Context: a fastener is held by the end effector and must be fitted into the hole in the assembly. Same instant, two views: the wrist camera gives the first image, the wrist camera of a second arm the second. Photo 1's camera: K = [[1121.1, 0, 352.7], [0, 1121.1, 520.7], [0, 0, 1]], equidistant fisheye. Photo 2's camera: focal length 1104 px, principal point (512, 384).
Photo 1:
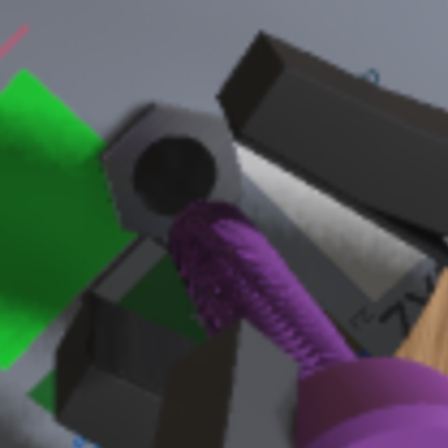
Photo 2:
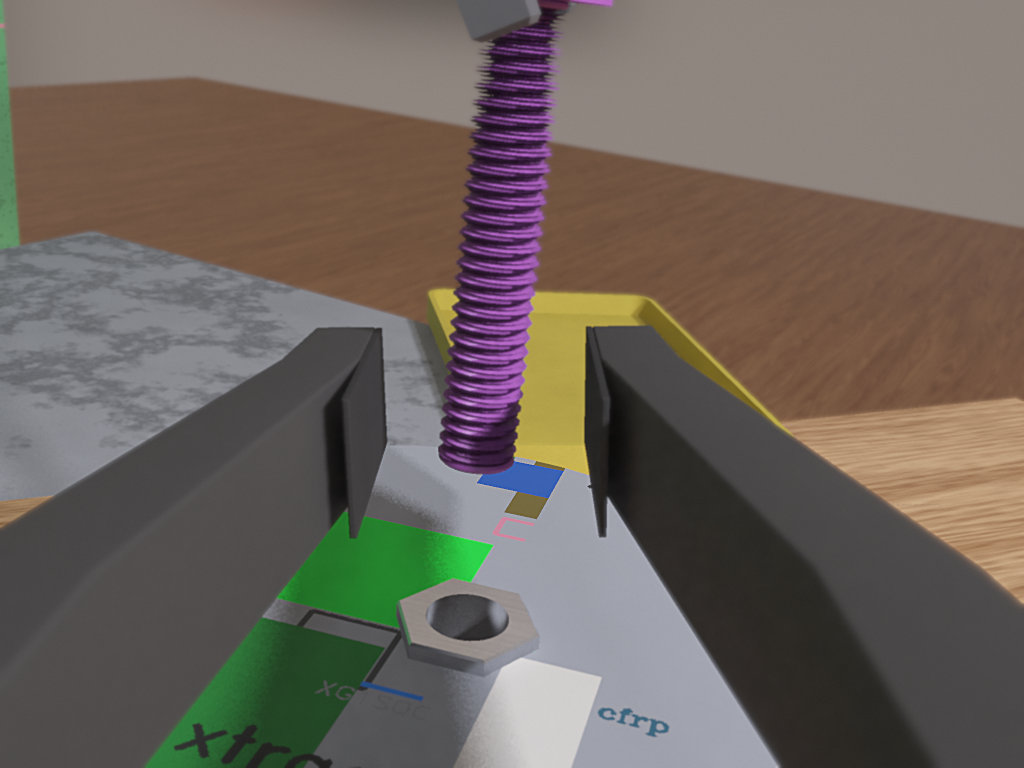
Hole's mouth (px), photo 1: (174, 176)
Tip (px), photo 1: (210, 239)
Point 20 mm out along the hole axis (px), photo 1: (201, 215)
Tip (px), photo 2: (476, 460)
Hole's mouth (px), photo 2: (467, 616)
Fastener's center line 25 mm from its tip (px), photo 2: (493, 300)
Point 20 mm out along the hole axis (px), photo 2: (477, 506)
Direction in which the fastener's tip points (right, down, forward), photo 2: [-0.11, 0.94, 0.32]
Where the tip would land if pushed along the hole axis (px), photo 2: (461, 616)
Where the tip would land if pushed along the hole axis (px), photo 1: (172, 181)

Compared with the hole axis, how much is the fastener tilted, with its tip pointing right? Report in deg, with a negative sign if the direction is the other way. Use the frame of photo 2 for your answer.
-1

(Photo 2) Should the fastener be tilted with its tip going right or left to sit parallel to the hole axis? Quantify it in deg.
1 degree right

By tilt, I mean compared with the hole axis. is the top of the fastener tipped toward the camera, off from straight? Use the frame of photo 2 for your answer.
no

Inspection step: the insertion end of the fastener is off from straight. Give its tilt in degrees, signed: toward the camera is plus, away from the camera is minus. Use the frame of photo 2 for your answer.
3°

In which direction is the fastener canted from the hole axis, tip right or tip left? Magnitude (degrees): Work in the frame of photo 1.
2 degrees right

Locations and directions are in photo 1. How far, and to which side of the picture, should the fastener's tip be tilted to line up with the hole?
2° to the left
